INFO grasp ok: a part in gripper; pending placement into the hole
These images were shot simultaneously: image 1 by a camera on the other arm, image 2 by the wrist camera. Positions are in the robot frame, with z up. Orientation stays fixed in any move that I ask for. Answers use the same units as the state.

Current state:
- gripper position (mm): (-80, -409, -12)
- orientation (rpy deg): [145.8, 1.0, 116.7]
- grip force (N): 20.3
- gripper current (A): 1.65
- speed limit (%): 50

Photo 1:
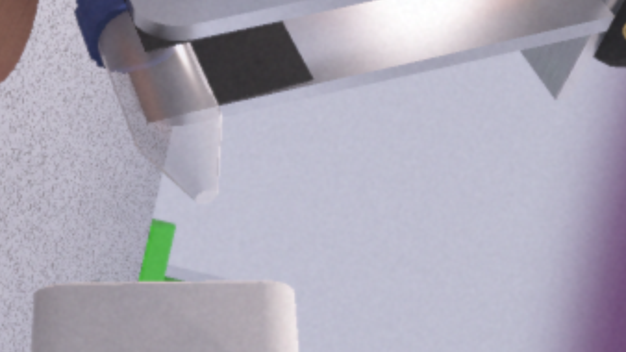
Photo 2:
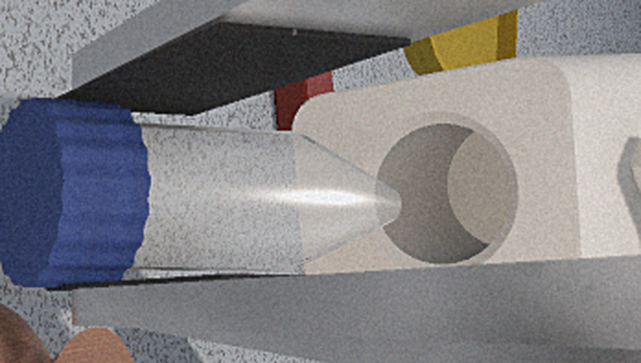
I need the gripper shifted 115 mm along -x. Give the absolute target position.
(-195, -409, -12)
